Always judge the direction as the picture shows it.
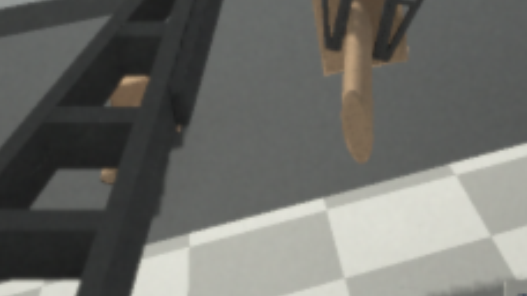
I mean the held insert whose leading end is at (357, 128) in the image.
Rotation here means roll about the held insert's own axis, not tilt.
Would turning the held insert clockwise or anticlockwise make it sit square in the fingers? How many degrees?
Clockwise, 23°
